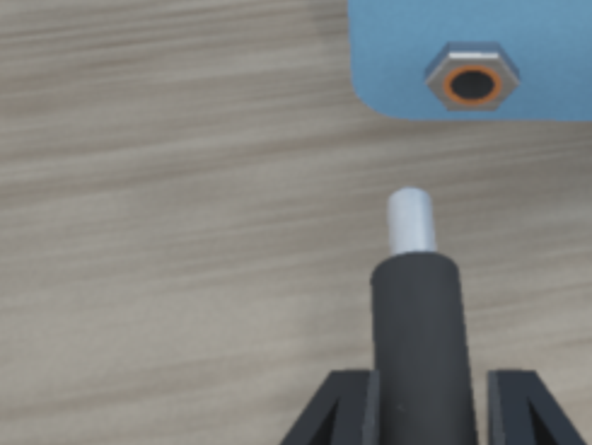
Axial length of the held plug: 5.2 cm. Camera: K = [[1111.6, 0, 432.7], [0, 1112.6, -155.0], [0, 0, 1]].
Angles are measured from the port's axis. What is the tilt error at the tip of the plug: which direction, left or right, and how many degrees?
Left, 5°
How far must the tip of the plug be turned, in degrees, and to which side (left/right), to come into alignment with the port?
5 degrees, right
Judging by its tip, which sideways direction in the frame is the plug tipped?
Left
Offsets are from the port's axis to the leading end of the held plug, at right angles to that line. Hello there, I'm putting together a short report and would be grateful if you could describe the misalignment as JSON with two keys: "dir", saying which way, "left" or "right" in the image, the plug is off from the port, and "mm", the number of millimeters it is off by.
{"dir": "left", "mm": 8.5}
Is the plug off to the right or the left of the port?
It's off to the left.
